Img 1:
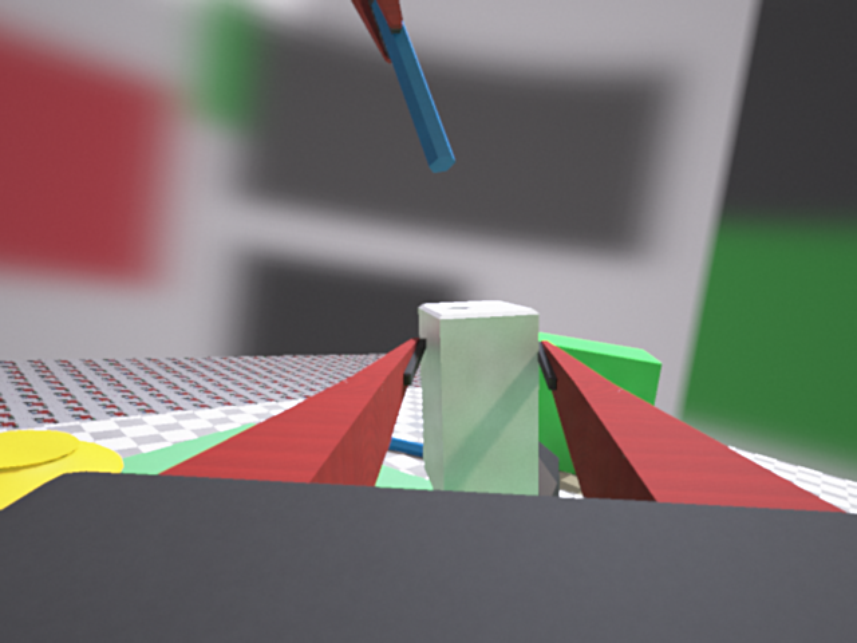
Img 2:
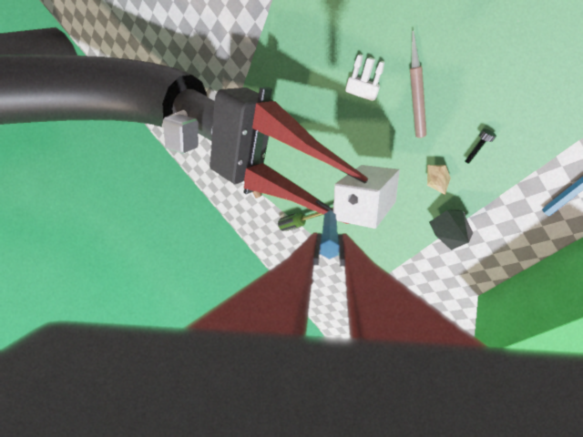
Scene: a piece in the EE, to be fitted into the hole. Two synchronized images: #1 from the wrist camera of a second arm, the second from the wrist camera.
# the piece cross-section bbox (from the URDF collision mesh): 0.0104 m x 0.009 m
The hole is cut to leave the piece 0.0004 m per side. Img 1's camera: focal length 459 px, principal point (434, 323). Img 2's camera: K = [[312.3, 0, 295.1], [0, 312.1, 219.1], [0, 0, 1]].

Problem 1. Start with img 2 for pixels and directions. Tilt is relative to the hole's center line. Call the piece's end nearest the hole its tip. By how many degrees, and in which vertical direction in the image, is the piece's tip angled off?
12° down
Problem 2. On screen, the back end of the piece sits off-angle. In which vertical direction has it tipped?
Up
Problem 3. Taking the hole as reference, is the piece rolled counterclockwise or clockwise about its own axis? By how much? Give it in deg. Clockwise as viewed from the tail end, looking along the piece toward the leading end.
counterclockwise, 3°
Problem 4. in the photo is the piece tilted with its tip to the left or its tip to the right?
left
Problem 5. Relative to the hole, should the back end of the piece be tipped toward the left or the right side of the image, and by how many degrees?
Toward the left side, 23 degrees
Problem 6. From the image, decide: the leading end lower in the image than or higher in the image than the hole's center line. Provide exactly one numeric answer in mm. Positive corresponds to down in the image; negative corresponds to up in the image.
-4.4
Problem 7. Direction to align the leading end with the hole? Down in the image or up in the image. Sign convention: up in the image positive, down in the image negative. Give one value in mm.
-4.4
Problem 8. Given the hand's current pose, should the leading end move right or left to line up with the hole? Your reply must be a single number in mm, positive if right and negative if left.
-1.5
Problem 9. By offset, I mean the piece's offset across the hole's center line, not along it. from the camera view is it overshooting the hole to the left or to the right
to the right
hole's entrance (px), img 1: (458, 308)
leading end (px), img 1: (442, 164)
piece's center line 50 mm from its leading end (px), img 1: (402, 53)
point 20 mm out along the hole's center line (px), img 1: (457, 254)
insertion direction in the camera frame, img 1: [0.03, 0.99, 0.14]
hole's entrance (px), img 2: (353, 199)
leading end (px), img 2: (330, 217)
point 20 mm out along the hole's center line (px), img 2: (344, 207)
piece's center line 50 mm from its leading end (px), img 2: (329, 236)
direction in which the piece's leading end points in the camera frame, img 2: [0.11, -0.23, 0.97]
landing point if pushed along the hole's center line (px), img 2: (355, 194)
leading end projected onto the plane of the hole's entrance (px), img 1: (445, 308)
